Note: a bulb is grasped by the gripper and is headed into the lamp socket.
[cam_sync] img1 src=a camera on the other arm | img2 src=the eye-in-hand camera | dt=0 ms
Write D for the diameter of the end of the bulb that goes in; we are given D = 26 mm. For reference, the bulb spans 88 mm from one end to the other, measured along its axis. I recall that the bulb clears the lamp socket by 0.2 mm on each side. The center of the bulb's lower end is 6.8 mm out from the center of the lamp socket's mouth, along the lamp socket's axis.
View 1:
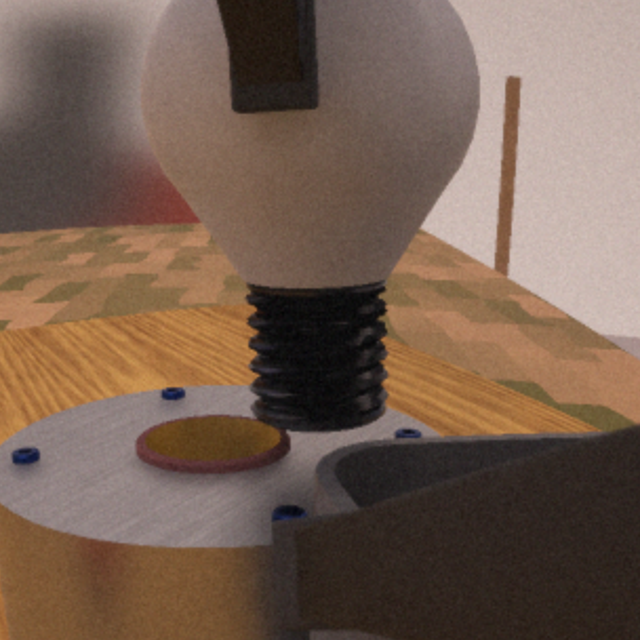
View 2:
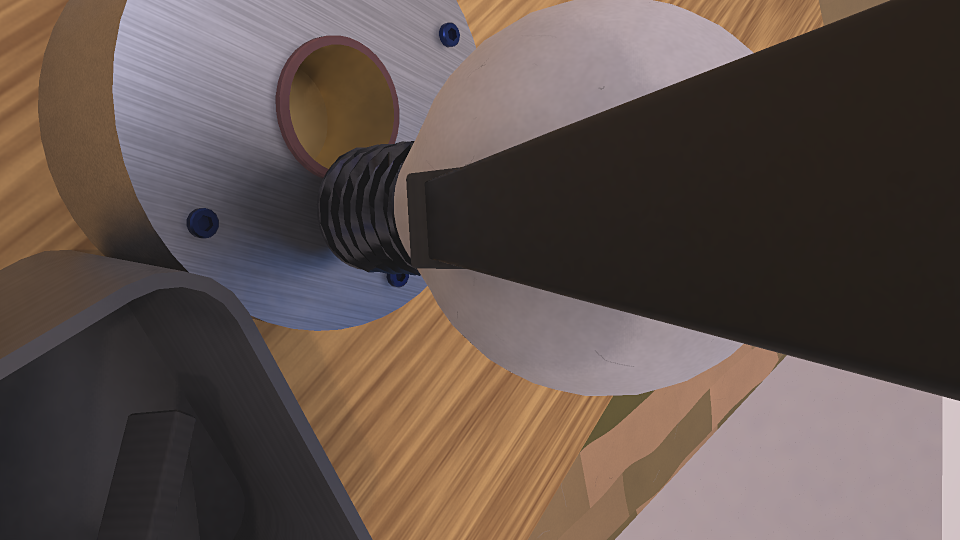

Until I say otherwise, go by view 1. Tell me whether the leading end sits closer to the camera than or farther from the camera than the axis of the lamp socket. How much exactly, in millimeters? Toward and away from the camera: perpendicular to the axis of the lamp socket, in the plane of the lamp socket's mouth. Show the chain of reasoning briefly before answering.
View 1: leading end at [319, 411], lamp socket at [212, 437]
View 2: leading end at [367, 210], lamp socket at [344, 109]
Let g be the gap along the axis, d the offset away from view 1's camera, and s the offset to the right in view 1
s ≈ 20.3 mm
In view 1 it looks 4.4 mm out along the axis: 0.95 g + 0.32 d - 0.02 s = 4.4
In view 2 it looks 1.3 mm out along the axis: 0.59 g + 0.81 d + 0.07 s = 1.3
Solving: g = 6.8 mm, d = -5.1 mm
Answer: Closer, 5.1 mm
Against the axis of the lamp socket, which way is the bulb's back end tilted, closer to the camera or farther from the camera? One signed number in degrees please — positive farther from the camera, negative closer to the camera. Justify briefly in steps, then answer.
If it were straight, the bulb would be seen about 73° from end-on
It's seen about 72° from end-on
Its back end leans 73 - 72 = 1° closer to the camera, so its leading end points farther from the camera
Answer: -1
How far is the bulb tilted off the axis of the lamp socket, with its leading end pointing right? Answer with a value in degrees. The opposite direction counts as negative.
3
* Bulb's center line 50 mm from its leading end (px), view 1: [311, 142]
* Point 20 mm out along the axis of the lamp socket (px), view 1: [211, 337]
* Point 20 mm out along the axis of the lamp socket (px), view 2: [406, 101]
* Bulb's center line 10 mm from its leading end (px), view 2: [397, 208]
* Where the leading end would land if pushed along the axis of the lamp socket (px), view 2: [348, 209]
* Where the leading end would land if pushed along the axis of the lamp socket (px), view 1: [318, 445]
